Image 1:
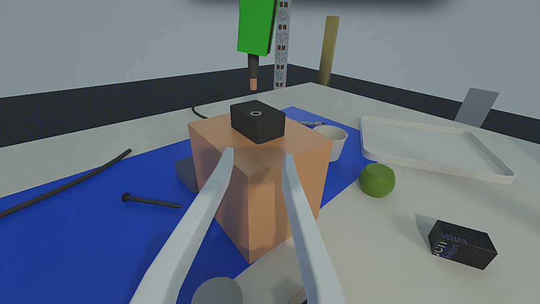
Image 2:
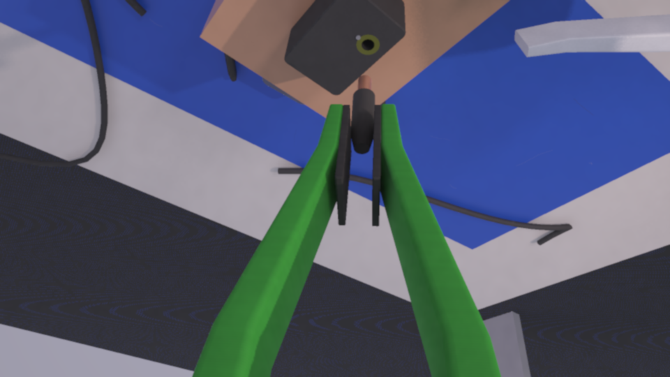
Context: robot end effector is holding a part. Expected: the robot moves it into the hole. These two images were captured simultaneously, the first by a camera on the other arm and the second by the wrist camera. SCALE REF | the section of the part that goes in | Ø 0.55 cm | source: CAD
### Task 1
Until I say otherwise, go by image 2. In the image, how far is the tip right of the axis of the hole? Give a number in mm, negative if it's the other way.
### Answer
-0.6

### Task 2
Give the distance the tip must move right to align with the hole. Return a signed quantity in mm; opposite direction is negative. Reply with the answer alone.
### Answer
0.6

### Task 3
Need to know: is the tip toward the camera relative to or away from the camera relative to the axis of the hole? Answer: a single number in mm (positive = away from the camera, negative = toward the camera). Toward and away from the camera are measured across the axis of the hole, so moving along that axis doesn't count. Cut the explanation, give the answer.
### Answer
2.2
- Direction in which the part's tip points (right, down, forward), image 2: [0.07, -0.79, 0.61]
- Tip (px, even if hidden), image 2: [364, 79]

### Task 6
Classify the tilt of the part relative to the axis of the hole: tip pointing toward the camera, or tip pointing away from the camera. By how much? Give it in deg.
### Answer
0°

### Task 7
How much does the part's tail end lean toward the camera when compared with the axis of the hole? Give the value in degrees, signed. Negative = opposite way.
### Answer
0
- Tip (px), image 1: [253, 90]
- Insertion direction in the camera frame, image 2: [0.07, -0.79, 0.61]

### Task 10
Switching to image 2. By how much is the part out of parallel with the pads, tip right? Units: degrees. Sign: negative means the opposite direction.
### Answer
0
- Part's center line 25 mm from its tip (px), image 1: [253, 58]
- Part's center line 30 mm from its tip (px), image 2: [362, 131]
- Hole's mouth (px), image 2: [367, 44]
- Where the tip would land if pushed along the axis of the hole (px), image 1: [253, 113]
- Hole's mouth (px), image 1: [255, 113]
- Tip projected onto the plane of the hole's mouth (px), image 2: [366, 49]
